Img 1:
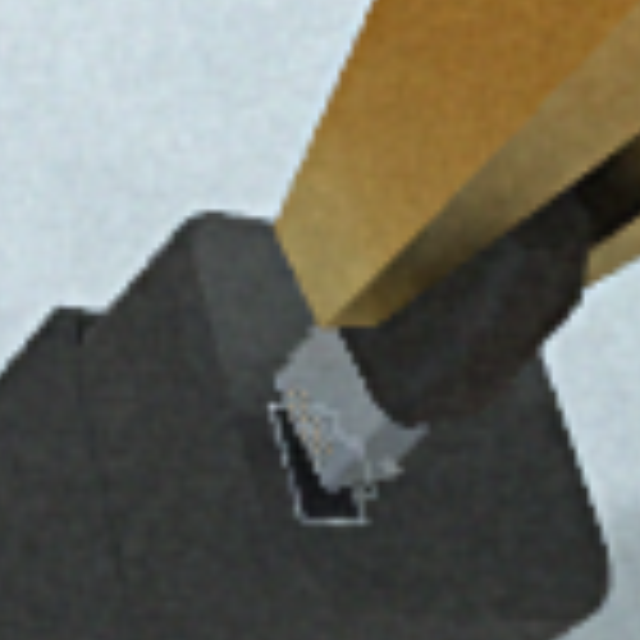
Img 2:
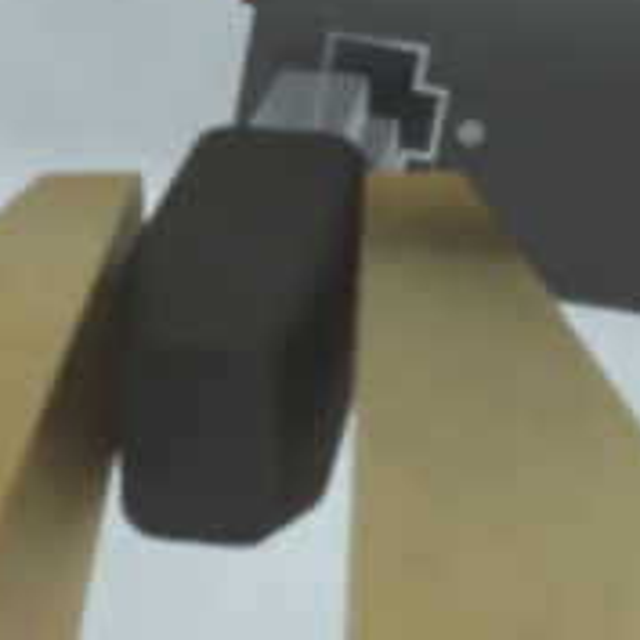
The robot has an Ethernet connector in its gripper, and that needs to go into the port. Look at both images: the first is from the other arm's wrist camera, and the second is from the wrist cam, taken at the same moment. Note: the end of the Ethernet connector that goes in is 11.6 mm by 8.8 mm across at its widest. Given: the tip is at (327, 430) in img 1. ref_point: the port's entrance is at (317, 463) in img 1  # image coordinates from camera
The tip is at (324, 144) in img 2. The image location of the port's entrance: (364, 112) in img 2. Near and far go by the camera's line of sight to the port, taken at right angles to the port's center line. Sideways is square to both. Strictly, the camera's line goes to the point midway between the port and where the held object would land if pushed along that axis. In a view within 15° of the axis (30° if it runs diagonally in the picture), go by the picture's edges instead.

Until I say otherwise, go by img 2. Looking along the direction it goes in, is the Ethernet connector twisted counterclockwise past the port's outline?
Yes.

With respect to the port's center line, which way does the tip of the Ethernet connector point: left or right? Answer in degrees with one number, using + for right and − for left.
9

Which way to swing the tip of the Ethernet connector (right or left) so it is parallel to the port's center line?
left

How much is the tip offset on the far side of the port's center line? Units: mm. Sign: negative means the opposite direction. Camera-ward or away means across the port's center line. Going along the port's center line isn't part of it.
-0.2
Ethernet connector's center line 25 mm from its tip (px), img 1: (455, 273)
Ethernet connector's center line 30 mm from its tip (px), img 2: (227, 371)
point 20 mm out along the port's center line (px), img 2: (359, 247)
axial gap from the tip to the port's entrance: 5.9 mm
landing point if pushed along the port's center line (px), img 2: (327, 108)
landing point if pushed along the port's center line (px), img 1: (292, 463)
